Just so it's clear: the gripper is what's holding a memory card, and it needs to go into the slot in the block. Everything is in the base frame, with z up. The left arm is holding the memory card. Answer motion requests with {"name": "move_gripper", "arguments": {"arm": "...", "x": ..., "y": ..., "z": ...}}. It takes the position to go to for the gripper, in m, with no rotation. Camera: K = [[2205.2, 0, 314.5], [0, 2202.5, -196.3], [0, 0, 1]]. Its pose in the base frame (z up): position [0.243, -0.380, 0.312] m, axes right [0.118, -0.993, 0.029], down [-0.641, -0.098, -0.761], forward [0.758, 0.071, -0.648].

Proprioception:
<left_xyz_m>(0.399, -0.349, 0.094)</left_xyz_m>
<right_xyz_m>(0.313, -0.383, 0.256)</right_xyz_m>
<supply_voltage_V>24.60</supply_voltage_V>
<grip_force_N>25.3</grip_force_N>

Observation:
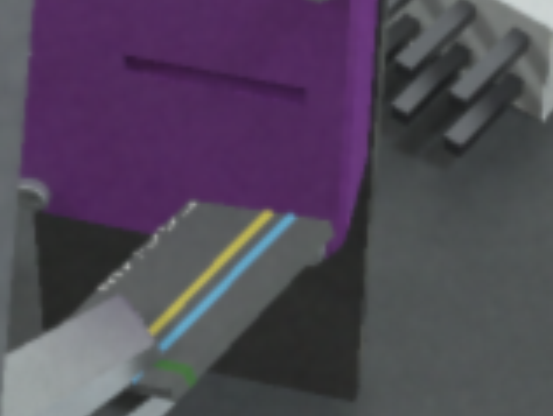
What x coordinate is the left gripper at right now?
0.399
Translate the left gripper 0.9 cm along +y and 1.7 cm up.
{"name": "move_gripper", "arguments": {"arm": "left", "x": 0.399, "y": -0.340, "z": 0.111}}
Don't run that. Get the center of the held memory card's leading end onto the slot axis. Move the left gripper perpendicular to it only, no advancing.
{"name": "move_gripper", "arguments": {"arm": "left", "x": 0.400, "y": -0.337, "z": 0.093}}
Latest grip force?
25.3 N
